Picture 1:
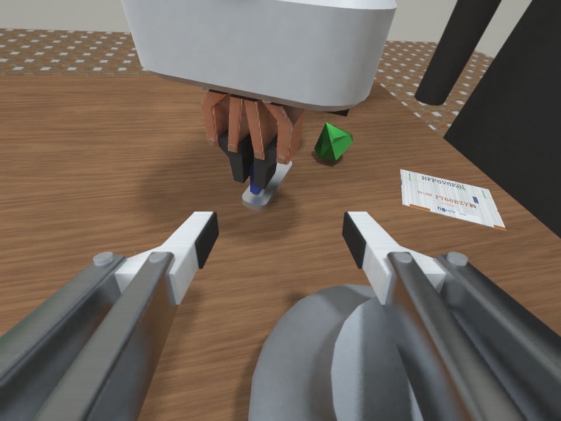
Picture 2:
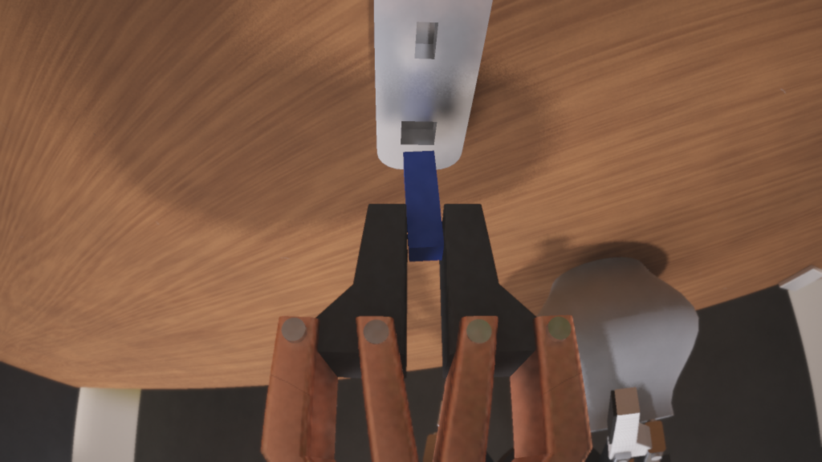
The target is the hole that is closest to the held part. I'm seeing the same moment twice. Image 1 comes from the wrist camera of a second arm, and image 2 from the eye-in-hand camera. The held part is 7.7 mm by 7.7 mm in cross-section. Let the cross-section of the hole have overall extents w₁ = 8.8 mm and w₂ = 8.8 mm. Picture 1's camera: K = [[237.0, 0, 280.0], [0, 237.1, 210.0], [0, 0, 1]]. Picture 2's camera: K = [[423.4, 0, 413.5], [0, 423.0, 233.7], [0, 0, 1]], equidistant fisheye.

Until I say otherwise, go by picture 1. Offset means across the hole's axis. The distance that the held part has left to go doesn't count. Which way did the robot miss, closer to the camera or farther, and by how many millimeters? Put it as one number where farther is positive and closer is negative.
-3.7 mm

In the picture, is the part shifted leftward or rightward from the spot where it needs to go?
It's shifted leftward.

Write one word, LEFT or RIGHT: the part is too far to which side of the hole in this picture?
LEFT
